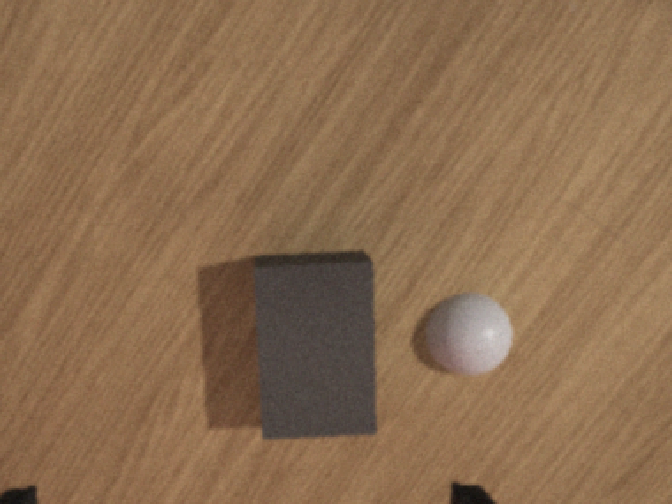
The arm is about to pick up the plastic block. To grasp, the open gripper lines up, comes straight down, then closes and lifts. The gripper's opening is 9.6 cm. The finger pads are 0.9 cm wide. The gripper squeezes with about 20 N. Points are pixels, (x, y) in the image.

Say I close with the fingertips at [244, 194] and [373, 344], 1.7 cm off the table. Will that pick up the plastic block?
No.
